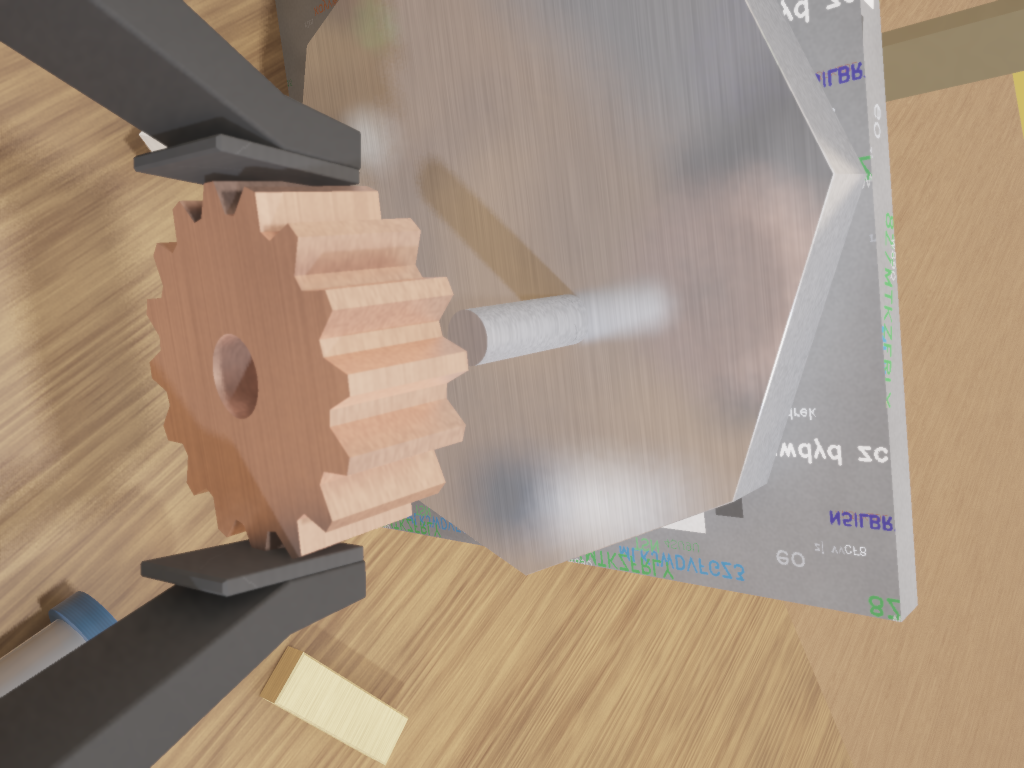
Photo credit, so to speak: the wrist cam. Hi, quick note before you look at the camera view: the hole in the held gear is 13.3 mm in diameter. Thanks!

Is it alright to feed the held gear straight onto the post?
Yes. It's lined up and straight, so push it straight on.
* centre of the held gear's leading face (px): (349, 356)
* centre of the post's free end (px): (467, 338)
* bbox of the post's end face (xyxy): [447, 309, 487, 366]
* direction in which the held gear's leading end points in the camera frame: [0.68, -0.17, 0.72]
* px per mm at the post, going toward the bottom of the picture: 5.2
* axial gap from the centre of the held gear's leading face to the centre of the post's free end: 28 mm
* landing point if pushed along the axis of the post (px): (464, 335)
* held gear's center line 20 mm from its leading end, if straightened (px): (243, 375)
